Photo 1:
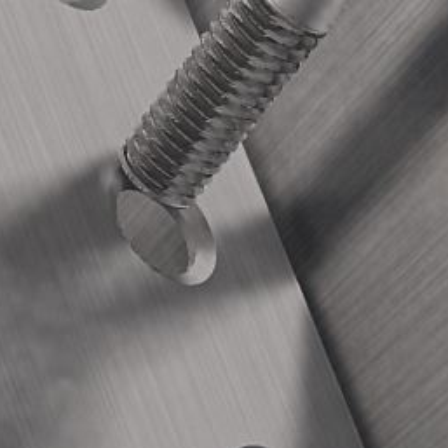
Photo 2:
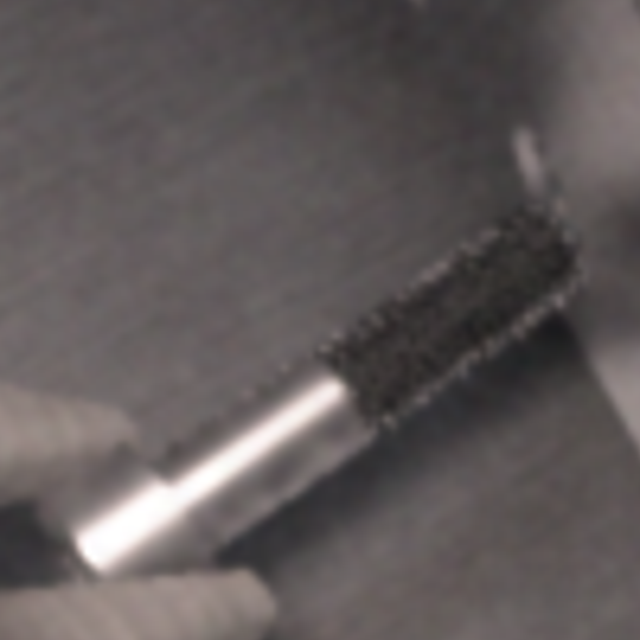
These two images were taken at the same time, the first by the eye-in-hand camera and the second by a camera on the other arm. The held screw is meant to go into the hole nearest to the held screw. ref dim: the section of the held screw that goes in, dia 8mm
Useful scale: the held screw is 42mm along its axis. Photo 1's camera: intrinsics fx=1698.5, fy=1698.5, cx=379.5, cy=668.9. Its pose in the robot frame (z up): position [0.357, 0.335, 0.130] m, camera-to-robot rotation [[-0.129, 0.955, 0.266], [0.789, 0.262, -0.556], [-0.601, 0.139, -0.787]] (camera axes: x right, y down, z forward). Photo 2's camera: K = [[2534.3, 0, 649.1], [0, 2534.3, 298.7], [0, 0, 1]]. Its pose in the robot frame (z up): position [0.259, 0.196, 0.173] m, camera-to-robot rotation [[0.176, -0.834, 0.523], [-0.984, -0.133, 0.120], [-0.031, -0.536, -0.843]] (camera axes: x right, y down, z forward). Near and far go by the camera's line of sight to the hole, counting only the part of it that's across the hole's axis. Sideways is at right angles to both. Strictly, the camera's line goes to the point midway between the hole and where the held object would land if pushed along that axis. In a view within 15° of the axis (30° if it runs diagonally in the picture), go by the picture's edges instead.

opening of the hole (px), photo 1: [164, 223]
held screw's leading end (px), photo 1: [155, 178]
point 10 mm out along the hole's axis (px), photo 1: [239, 162]
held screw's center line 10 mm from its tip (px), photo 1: [219, 92]
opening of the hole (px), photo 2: [548, 199]
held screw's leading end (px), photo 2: [559, 243]
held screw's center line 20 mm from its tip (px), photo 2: [338, 396]
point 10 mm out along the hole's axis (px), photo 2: [425, 250]
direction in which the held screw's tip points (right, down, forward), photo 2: [0.77, -0.55, 0.31]
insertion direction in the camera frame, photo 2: [0.90, -0.39, 0.21]
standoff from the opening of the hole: 1 mm
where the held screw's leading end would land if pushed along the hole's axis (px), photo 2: [571, 238]
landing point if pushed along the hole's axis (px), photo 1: [148, 183]
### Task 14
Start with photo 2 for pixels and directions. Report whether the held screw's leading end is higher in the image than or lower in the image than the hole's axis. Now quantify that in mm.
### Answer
3 mm lower
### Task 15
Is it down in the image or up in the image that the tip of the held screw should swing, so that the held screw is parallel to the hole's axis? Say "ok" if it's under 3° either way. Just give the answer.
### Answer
down
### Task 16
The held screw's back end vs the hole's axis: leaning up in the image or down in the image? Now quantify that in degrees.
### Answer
11° down
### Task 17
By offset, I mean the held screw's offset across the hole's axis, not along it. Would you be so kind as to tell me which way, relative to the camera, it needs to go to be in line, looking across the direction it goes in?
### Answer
Away from the camera
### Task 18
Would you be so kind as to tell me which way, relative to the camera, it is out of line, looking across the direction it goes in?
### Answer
Toward the camera
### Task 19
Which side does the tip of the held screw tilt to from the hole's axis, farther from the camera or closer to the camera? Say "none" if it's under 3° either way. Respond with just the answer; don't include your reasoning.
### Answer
farther
